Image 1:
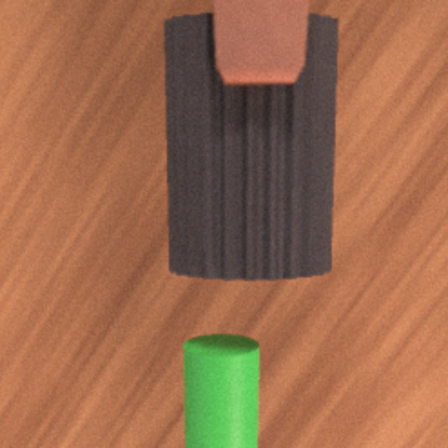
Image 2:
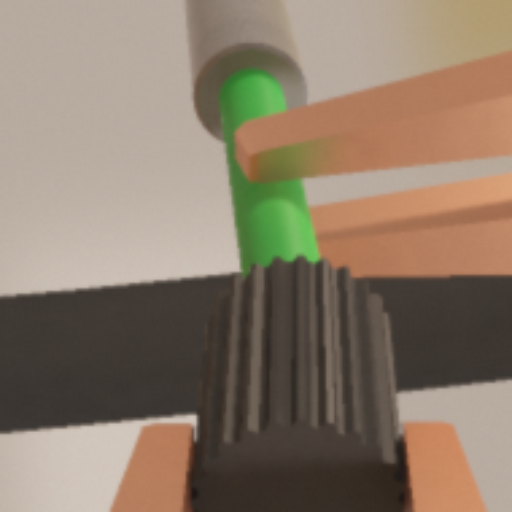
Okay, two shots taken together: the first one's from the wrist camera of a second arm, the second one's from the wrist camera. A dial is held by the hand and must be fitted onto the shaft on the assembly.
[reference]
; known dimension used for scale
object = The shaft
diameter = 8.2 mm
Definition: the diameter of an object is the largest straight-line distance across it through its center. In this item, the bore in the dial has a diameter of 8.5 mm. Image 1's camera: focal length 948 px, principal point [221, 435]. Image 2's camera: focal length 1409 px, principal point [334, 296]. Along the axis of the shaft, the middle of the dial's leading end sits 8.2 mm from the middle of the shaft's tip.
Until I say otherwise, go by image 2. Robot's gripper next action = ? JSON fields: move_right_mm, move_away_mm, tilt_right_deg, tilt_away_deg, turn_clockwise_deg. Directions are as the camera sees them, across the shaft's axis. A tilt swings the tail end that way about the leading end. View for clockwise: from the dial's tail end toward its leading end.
{"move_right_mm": -0.5, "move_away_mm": 3.0, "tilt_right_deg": 6, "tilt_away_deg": 1, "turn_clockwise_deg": 0}
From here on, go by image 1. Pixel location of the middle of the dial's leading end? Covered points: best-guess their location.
[250, 269]
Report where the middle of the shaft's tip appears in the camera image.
[221, 344]
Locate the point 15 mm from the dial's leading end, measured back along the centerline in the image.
[250, 118]
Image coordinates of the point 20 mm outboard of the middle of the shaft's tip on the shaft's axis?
[221, 152]
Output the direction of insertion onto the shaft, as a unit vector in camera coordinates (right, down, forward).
[0.00, 0.92, 0.39]
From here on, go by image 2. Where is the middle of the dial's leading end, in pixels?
[298, 333]
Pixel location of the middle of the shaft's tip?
[288, 313]
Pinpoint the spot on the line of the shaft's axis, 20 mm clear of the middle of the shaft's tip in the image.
[310, 439]
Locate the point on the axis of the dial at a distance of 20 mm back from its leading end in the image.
[298, 474]
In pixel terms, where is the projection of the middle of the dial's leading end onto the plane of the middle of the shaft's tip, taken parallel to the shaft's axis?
[289, 286]
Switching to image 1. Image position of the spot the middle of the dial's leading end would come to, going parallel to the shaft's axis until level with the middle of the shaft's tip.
[249, 345]
